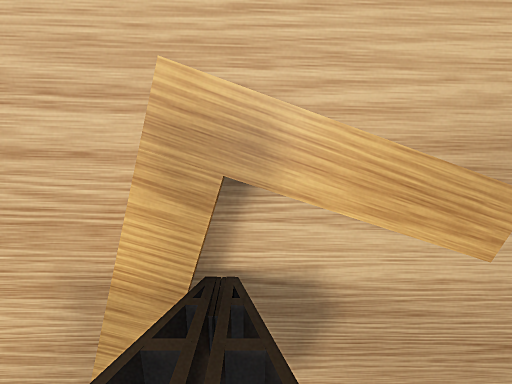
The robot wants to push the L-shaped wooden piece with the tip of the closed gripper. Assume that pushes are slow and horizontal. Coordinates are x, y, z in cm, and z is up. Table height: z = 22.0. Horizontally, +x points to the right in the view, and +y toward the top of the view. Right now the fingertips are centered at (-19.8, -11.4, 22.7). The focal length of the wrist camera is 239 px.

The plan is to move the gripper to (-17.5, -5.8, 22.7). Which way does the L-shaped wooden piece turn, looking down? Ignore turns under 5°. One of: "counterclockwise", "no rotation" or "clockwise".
no rotation
